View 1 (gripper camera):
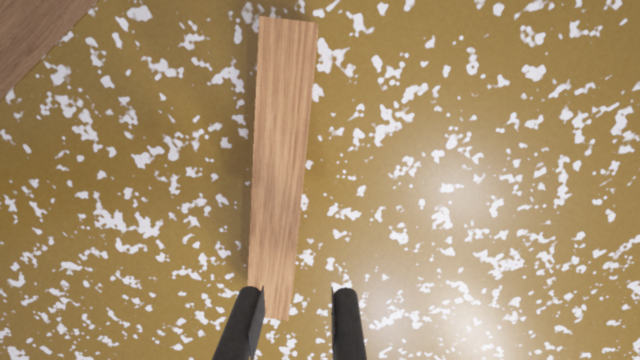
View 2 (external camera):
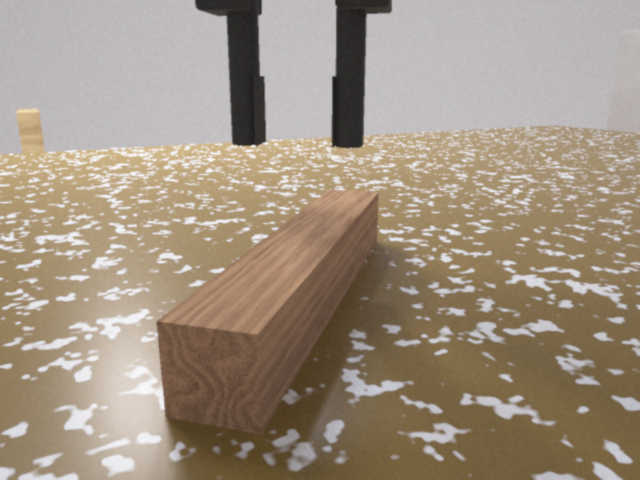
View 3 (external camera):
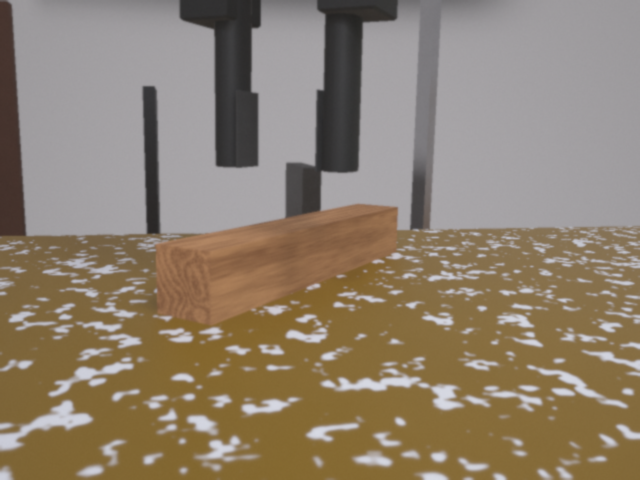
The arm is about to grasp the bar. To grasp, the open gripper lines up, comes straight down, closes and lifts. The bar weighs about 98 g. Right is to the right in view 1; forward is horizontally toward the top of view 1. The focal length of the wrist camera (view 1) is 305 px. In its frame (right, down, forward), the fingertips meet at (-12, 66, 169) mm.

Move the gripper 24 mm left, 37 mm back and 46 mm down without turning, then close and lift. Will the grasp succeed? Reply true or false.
true

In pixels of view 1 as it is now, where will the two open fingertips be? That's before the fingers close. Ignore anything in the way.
(246, 298) and (296, 298)

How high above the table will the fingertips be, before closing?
15 mm
